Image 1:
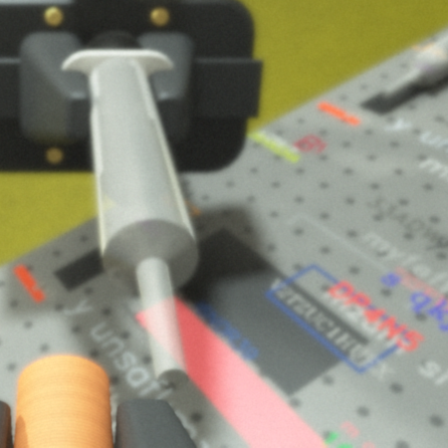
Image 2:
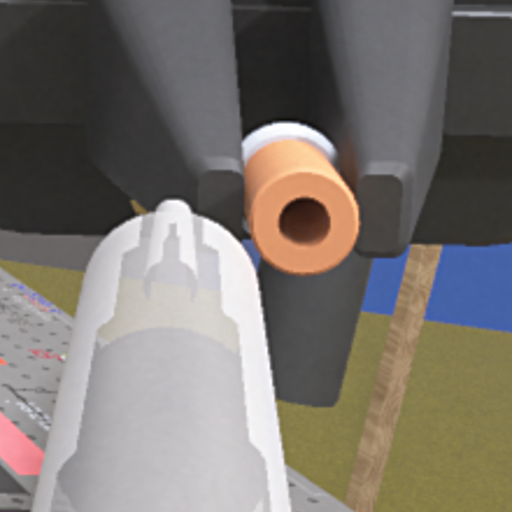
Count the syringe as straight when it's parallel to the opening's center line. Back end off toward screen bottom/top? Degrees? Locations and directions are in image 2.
Toward screen bottom, 5°
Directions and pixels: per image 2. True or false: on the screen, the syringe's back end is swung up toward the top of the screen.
False
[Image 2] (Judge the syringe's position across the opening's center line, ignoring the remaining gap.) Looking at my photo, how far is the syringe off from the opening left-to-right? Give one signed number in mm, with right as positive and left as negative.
-13.3 mm
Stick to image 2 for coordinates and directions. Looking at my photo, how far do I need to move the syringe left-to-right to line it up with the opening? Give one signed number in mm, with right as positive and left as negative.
+13.3 mm
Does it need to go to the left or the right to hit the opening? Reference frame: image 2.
right
